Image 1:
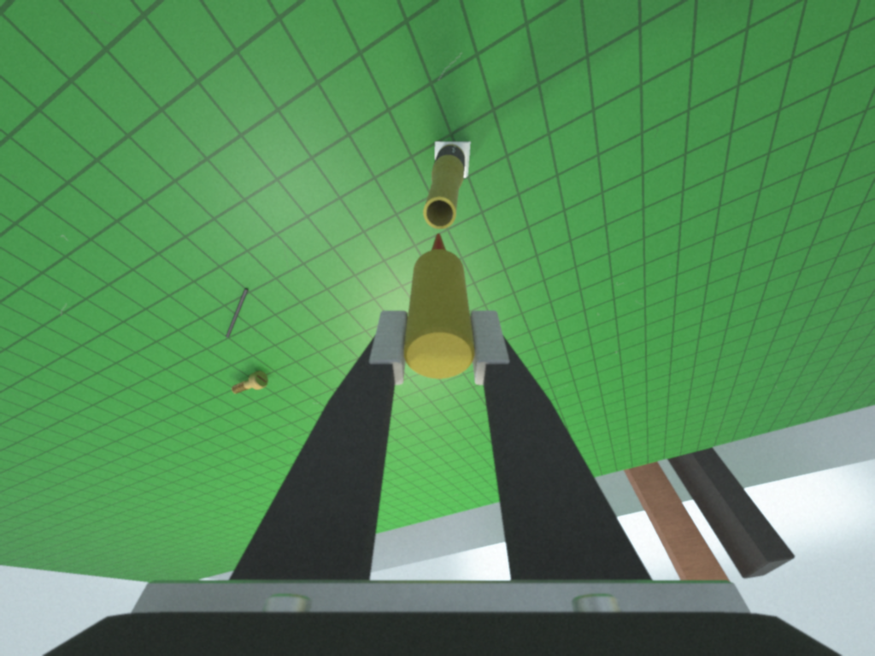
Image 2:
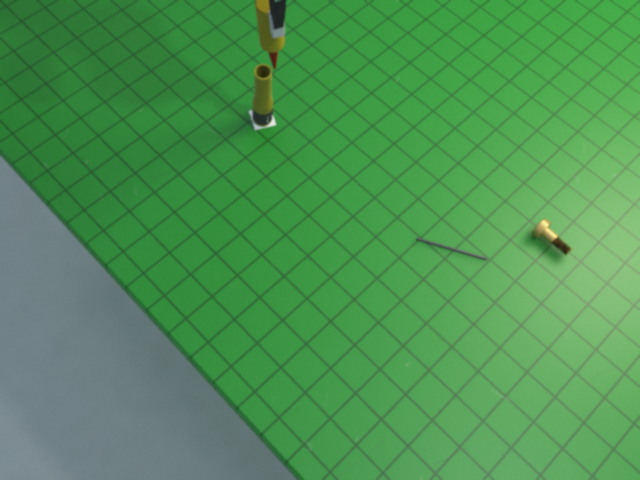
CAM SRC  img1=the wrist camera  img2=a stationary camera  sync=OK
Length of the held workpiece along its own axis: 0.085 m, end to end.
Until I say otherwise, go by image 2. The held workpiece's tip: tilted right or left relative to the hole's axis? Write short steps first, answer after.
Tip at [274, 68]
50 mm back along its center line: [271, 32]
If it were straight, that would be at [276, 36]
The difference has a component of 5.0 px left
At about 1.24 px/mm, that's 5.0 / 1.24 = 4.0 mm
Its tail end leans asin(4.0 / 50) = 5° that way, so its tip points right
=> Right

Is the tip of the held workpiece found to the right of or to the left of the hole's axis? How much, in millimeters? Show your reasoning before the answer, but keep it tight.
Tip at [274, 68], hole at [263, 71]
Gap along the axis ≈ 1.4 mm
Pushed straight in, it lands at [274, 69]
Its miss has a component of 11.5 px right
Scale that way ≈ 1.14 px/mm
Offset = 11.5 / 1.14 = 10.1 mm
=> 10.1 mm right

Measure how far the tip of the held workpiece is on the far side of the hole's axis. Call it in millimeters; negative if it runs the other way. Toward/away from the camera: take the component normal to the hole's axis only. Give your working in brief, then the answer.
Image 2: tip at [274, 68], hole at [263, 71]
Image 1: tip at [438, 235], hole at [439, 213]
Let g be the gap along the axis, d the offset away from image 2's camera, and s the offset to the right in image 2
s ≈ 10.0 mm
In image 2 it looks 3.1 mm out along the axis: 0.51 g + 0.86 d - 0.01 s = 3.1
In image 1 it looks 1.6 mm across the axis (right is positive): 0.99 d - 0.12 s = 1.6
Solving: g = 1.5 mm, d = 2.8 mm
=> 2.8

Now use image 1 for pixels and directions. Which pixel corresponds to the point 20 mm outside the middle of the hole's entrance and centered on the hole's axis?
[435, 232]

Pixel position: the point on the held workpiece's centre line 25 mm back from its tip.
[438, 258]

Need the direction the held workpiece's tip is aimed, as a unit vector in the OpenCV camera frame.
[0.00, -0.64, 0.77]

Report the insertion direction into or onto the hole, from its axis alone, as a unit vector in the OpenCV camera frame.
[0.09, -0.67, 0.73]

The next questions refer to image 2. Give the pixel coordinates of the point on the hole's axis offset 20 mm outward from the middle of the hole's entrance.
[263, 59]

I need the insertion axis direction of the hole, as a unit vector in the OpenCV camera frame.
[-0.09, 0.29, 0.95]

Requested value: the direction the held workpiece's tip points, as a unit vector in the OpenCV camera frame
[-0.01, 0.35, 0.94]

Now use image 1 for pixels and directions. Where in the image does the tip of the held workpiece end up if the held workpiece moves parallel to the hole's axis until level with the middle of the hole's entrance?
[438, 234]

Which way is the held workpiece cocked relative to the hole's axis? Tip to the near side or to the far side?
Far side

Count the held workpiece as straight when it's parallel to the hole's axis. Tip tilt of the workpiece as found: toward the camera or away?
As found, the tip is tilted 4° away from the camera.
